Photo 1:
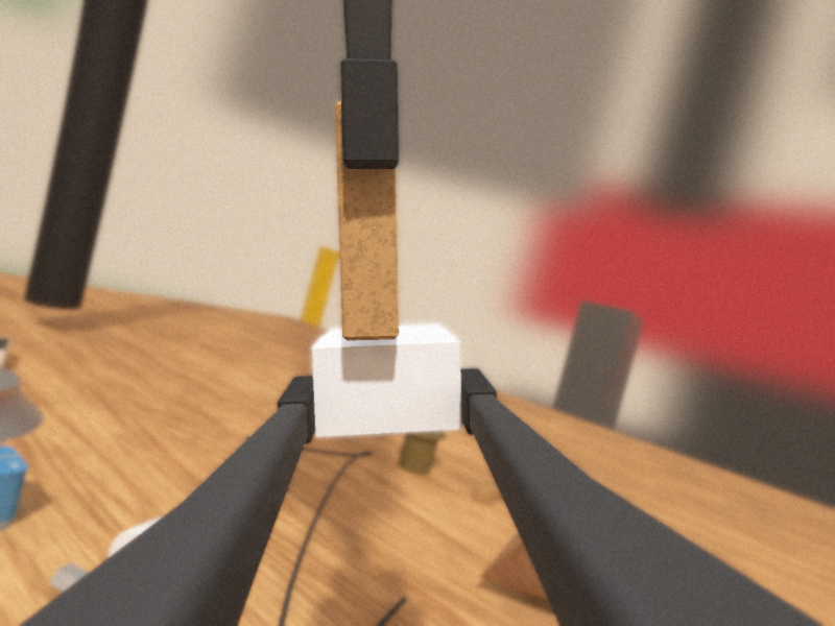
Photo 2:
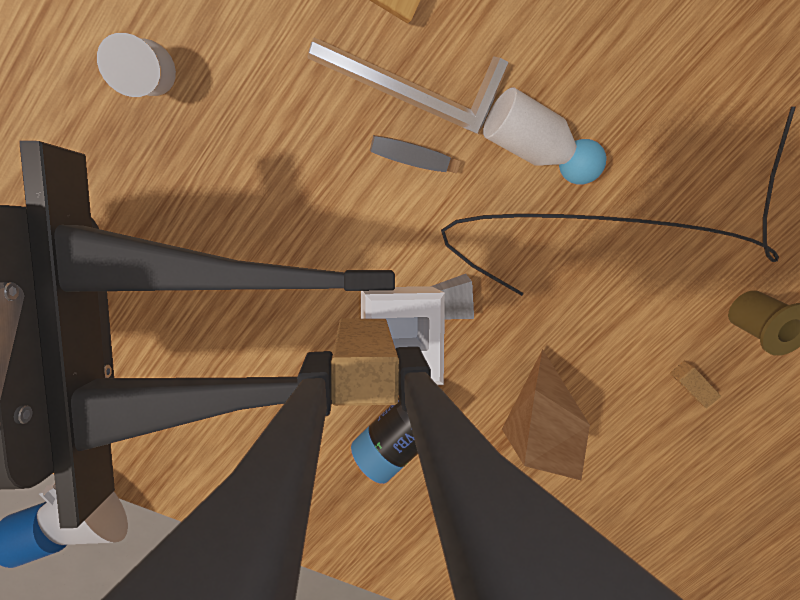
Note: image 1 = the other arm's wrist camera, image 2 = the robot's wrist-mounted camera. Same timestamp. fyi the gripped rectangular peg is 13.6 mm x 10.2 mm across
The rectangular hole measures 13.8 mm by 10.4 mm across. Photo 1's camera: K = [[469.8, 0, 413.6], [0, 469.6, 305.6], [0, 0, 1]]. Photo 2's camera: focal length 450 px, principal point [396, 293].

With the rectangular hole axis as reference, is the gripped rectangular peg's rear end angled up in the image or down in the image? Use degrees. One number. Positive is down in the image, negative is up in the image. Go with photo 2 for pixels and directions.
1

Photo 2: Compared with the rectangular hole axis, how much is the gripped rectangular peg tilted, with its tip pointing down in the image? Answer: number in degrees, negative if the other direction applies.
-1

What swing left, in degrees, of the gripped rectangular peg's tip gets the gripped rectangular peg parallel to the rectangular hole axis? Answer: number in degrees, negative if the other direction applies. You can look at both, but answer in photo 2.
4

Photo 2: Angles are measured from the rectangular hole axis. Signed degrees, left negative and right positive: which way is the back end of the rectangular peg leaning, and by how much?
-4°

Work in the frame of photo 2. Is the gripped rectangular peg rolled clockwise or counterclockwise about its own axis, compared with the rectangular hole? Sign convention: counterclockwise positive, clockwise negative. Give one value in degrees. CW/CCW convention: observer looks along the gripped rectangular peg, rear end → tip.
-1

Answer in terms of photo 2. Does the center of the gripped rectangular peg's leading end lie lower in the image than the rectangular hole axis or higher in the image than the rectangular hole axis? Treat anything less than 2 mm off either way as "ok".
ok

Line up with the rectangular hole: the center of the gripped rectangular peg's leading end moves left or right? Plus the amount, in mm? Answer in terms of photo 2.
13.0 mm right

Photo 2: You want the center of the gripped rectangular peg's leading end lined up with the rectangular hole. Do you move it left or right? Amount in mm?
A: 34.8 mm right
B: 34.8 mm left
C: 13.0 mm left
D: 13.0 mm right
D

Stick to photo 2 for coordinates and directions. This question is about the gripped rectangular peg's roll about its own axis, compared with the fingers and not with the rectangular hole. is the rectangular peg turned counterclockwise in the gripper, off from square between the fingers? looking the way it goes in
no

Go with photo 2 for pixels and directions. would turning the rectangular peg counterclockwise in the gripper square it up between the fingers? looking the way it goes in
yes
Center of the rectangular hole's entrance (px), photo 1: [376, 331]
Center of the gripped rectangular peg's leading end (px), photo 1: [371, 334]
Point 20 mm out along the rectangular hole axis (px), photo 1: [372, 239]
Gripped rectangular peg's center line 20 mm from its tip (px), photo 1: [369, 229]
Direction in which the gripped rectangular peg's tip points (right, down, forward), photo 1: [0.01, 0.99, 0.11]
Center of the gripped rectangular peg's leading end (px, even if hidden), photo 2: [363, 334]
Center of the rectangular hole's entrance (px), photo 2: [406, 334]
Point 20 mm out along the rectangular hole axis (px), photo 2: [420, 351]
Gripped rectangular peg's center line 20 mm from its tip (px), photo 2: [364, 353]
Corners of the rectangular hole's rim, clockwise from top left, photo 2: [383, 318], [429, 316], [429, 350], [383, 352]
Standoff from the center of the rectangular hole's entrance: 0.6 mm
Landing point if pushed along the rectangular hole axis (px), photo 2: [363, 334]
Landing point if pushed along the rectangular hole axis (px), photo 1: [372, 337]
